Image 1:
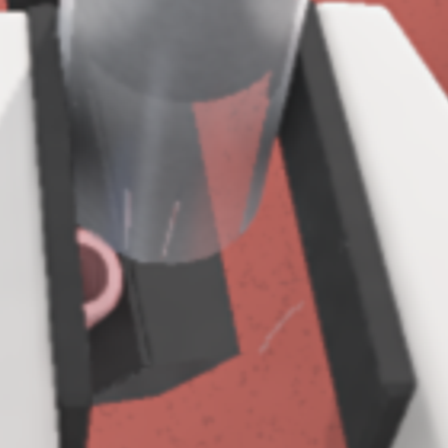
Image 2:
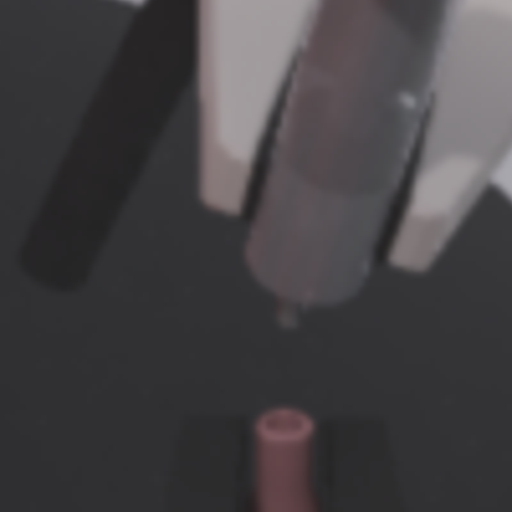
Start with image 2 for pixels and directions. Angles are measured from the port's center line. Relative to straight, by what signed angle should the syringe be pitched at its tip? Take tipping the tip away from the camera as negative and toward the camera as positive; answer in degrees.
+16°
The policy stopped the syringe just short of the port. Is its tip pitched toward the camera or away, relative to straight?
Its tip is pitched away from the camera.
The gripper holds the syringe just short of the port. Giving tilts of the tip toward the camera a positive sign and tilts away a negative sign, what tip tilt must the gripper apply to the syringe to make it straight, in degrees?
+16°
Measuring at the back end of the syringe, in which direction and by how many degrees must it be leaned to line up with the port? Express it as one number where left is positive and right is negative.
+12°
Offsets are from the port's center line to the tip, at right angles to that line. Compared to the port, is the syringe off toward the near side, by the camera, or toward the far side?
Toward the far side, 1.9 mm.
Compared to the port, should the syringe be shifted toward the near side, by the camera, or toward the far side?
Toward the near side, 1.9 mm.
